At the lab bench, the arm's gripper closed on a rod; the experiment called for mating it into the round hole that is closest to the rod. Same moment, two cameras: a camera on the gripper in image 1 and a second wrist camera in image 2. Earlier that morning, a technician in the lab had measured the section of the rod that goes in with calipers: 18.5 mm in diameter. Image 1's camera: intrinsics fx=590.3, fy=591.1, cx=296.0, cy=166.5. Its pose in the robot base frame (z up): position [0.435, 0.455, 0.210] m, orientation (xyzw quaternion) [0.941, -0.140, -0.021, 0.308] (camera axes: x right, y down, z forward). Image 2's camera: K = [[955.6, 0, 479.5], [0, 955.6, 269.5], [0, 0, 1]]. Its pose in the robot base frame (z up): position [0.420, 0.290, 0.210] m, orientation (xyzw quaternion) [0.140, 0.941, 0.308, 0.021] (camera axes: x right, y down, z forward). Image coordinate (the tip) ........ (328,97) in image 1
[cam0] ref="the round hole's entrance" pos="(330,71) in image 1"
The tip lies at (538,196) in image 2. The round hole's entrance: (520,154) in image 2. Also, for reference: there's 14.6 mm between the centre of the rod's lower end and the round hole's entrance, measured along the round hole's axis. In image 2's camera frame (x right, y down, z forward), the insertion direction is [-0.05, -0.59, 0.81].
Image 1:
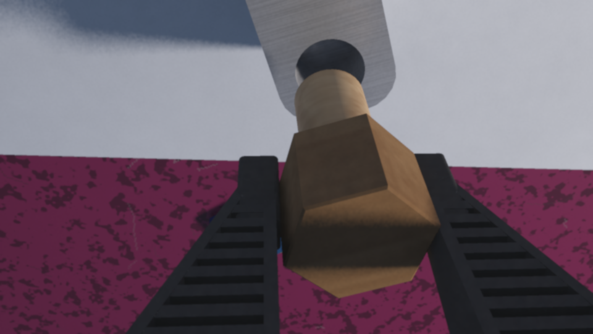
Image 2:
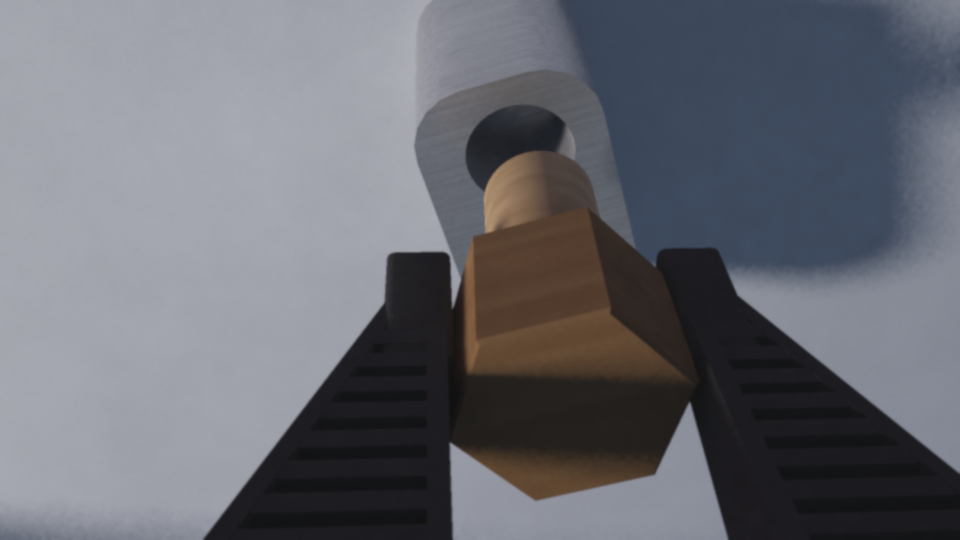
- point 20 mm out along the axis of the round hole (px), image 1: (337,106)
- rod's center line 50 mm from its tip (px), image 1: (357,229)
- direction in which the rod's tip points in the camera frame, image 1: [-0.07, -0.62, 0.78]
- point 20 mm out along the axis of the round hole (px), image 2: (530,213)
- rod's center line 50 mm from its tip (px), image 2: (566,386)
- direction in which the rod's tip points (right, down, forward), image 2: [-0.02, -0.54, 0.84]
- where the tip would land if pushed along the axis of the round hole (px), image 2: (530,154)
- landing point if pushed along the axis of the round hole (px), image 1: (323,72)
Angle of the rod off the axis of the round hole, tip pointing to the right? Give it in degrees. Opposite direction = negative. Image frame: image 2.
+1
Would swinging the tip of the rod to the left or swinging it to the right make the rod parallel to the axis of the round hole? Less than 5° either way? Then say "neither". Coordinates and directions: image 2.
neither
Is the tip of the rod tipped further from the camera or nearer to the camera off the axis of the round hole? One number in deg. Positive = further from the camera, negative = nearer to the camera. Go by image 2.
+3
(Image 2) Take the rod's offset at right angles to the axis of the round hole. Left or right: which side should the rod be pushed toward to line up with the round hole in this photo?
left
